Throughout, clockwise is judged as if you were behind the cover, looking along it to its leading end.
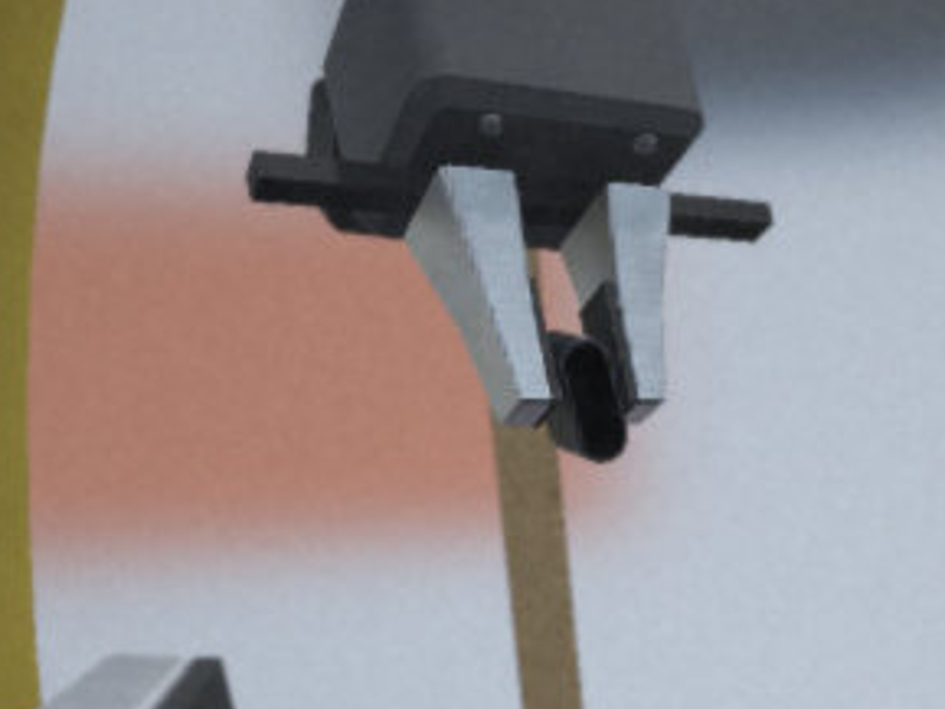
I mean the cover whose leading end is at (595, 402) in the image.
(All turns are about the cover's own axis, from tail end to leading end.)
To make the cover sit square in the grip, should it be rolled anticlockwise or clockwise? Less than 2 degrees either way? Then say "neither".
Anticlockwise

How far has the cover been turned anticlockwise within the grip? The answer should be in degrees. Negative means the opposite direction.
-17.2
